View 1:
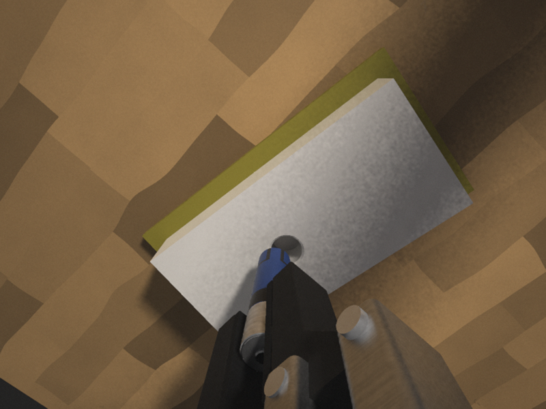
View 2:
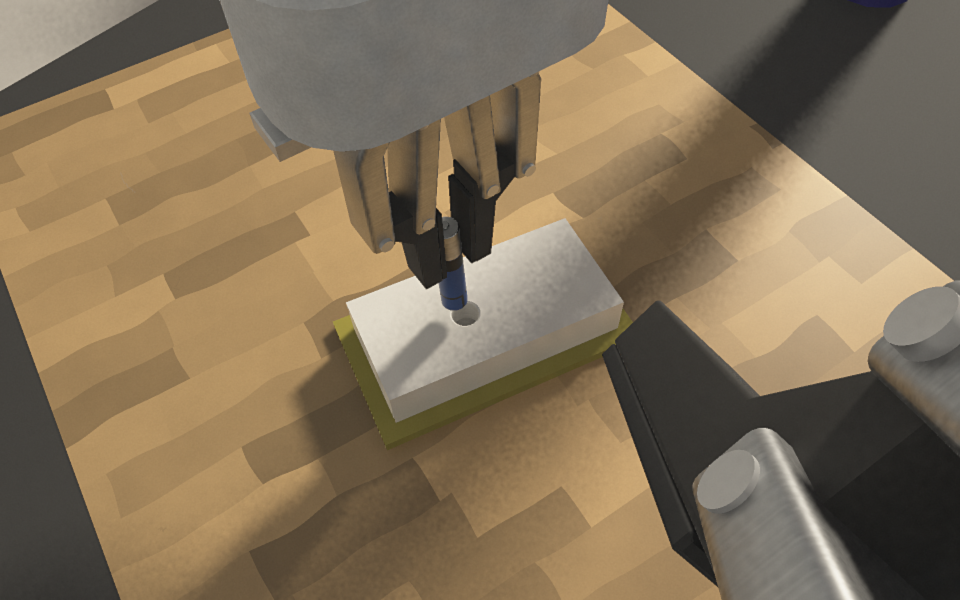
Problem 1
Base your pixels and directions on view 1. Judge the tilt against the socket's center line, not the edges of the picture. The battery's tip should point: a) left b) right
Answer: a
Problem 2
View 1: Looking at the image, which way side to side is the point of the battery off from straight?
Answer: Right
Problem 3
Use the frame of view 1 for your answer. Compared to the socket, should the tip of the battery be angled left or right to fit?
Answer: Left.
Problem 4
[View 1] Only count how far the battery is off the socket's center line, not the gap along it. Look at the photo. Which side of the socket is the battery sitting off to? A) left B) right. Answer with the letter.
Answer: A
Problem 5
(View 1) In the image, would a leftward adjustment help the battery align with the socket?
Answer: No
